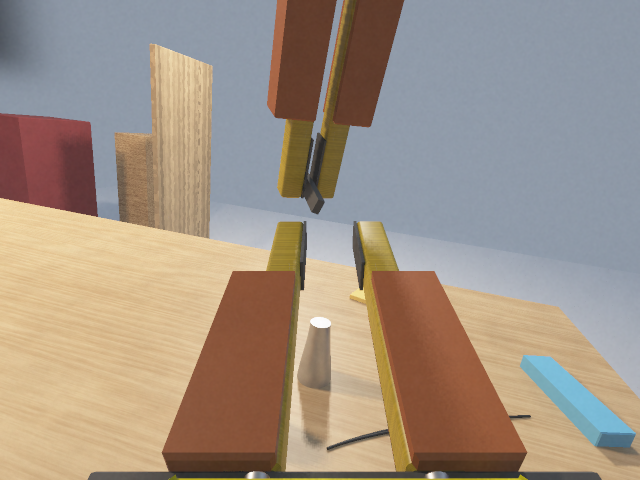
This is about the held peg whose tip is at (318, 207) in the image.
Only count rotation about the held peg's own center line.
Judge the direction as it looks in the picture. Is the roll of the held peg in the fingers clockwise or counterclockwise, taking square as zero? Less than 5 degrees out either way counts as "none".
Clockwise
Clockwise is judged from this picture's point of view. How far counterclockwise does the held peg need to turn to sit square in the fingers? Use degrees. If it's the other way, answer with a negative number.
18.4
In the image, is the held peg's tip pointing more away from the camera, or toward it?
Toward
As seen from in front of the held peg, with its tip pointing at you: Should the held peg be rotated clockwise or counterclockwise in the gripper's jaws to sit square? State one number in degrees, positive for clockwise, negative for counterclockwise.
-18.4
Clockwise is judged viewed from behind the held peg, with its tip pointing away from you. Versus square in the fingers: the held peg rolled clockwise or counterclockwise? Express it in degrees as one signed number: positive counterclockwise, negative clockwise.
18.4
